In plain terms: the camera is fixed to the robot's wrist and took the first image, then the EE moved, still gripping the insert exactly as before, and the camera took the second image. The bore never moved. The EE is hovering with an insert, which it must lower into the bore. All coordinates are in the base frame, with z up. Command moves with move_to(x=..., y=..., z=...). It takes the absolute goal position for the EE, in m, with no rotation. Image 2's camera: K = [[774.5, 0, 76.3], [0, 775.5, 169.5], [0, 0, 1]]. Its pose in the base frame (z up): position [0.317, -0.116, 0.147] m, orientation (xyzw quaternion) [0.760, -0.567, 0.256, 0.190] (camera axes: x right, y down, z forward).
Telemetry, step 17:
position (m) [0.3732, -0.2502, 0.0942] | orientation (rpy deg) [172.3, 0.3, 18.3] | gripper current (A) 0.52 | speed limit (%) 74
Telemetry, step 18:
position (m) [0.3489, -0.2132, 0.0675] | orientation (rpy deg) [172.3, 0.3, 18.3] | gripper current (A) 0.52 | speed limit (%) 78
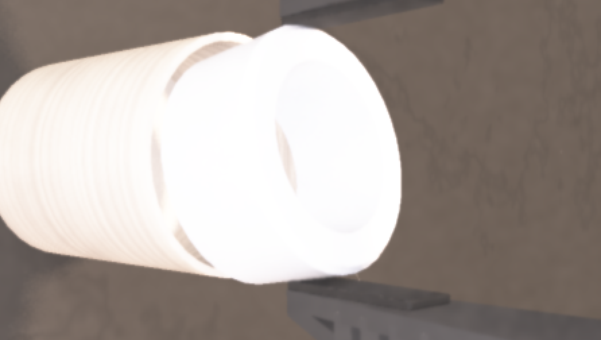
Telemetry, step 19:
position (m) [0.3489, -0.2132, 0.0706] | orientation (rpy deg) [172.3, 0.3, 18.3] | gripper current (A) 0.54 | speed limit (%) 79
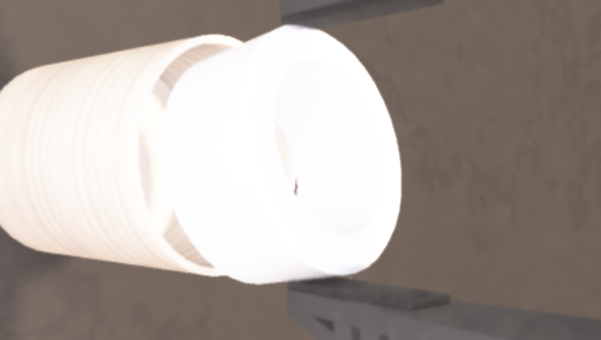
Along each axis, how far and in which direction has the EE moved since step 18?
[0.0000, 0.0000, 0.0031]
